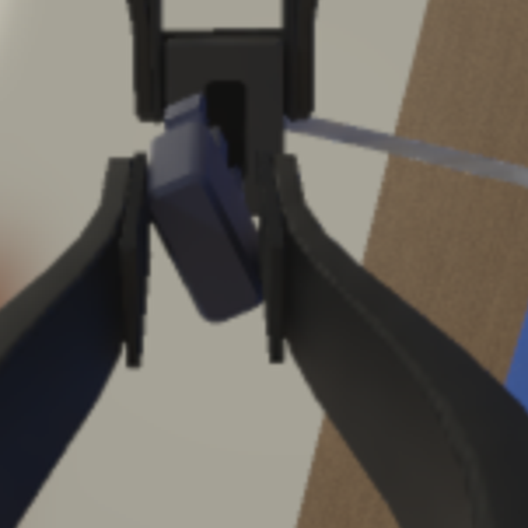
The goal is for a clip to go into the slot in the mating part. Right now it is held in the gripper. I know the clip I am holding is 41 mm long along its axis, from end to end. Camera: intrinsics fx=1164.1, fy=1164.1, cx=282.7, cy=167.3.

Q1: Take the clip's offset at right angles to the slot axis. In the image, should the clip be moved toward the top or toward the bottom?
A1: Bottom

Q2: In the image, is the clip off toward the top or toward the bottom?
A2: Top

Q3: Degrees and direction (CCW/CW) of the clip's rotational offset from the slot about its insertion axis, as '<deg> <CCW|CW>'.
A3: 23.6 CCW

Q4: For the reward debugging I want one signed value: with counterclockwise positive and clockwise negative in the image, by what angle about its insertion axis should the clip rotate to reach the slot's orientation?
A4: -23.6°

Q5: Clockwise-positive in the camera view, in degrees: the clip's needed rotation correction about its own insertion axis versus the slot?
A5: 23.6°

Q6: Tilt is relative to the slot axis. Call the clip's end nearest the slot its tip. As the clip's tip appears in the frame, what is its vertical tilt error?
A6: Tip tilted up

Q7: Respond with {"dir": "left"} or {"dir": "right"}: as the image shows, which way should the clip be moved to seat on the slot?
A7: {"dir": "right"}

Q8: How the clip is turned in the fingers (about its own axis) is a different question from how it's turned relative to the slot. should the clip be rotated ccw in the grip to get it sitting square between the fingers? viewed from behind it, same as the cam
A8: no

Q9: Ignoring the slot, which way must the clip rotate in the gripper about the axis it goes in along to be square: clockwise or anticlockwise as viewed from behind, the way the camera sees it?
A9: clockwise
